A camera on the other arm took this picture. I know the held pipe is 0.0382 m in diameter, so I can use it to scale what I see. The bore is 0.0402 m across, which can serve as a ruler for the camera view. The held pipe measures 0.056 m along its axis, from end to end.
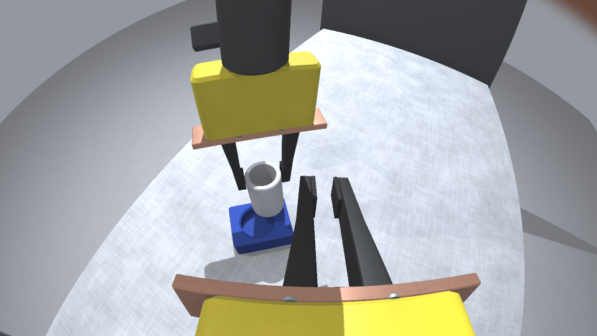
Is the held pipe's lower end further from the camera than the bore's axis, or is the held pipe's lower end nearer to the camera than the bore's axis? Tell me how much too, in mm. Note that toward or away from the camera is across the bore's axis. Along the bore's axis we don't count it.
further, 17.2 mm
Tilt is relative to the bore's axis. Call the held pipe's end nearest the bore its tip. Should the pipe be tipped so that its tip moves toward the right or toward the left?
Its tip should move toward the left.
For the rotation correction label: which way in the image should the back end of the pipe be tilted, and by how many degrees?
Right, 2°
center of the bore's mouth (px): (257, 221)
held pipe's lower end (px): (268, 203)
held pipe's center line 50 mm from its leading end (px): (263, 178)
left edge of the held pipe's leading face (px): (252, 206)
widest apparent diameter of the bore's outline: 33 px
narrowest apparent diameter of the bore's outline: 29 px
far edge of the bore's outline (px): (254, 207)
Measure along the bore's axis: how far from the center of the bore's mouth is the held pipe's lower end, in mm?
Can't tell exactly from this far: probably 0 to 31 mm. A closer look would help.
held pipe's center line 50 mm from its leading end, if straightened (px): (264, 178)
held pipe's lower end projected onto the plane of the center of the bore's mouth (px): (268, 206)
